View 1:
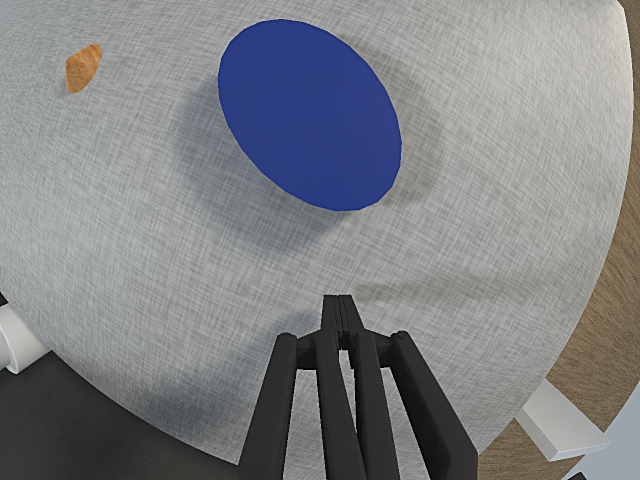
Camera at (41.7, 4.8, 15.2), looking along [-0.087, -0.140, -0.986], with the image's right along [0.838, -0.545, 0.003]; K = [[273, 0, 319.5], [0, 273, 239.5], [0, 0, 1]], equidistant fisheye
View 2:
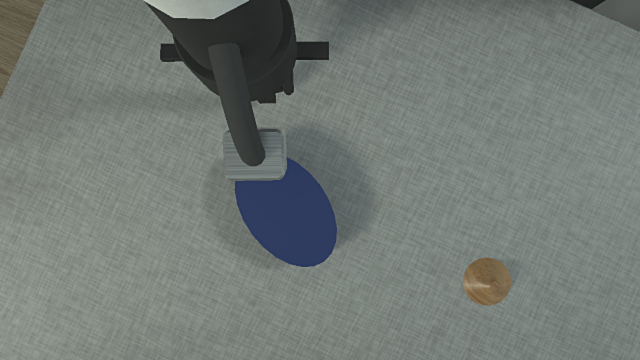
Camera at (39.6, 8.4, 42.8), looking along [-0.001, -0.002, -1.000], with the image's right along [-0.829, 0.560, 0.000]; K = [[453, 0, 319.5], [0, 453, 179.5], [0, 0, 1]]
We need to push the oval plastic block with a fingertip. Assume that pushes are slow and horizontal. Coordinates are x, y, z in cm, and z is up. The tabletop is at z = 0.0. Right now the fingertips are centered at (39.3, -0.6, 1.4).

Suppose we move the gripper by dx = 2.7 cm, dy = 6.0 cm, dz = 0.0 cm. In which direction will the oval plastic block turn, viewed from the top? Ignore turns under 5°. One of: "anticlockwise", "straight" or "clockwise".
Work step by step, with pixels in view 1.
The push goes from (337, 303) to (318, 180).
In view 1, it goes mostly up.
The center of mass is at (307, 111).
The push's line passes through the center of mass.
Pushing up, through the center of mass, slides it with almost no turn.
Answer: straight

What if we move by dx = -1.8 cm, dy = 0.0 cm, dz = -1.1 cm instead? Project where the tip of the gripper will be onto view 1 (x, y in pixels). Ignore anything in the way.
(310, 311)
